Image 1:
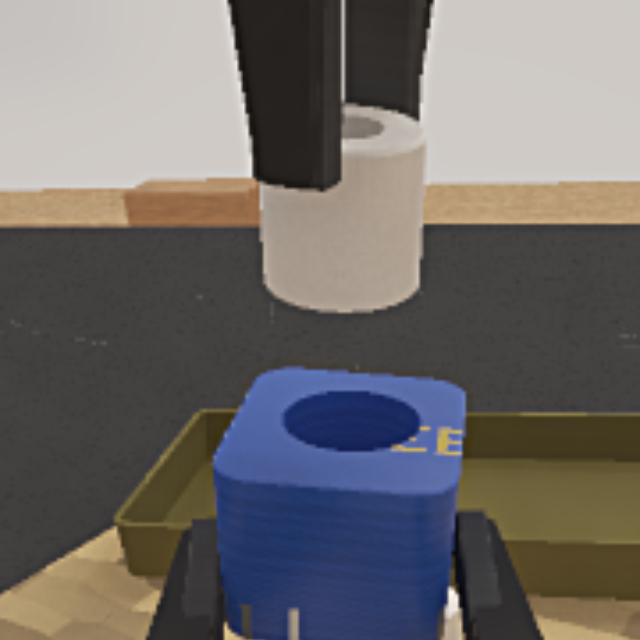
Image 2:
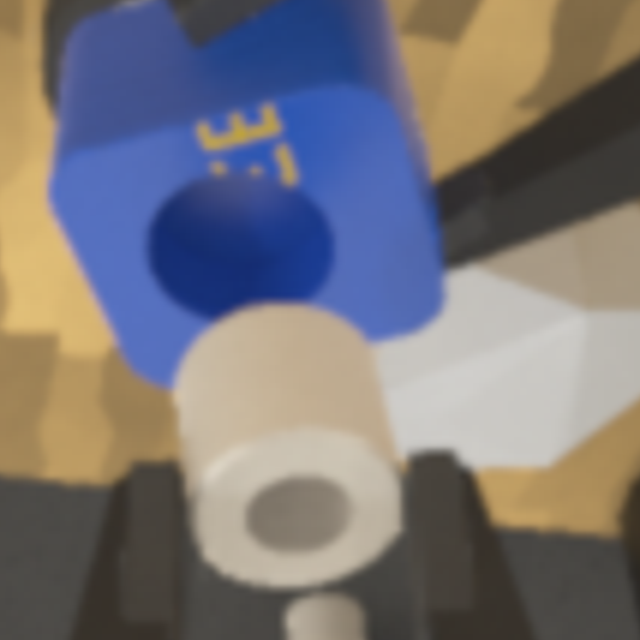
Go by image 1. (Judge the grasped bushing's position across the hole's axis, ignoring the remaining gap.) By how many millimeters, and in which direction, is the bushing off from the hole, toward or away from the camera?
3.4 mm toward the camera
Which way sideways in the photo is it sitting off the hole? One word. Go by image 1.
left
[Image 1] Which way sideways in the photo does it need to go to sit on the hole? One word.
right
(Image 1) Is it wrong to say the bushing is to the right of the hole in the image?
Yes
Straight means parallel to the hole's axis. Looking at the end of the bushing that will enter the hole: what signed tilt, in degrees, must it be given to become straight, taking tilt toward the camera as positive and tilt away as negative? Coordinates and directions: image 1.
5°
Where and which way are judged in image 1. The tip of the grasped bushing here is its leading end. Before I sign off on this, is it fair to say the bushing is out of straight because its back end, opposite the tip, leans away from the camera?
No
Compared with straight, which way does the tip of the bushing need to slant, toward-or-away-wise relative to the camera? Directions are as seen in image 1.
Toward the camera
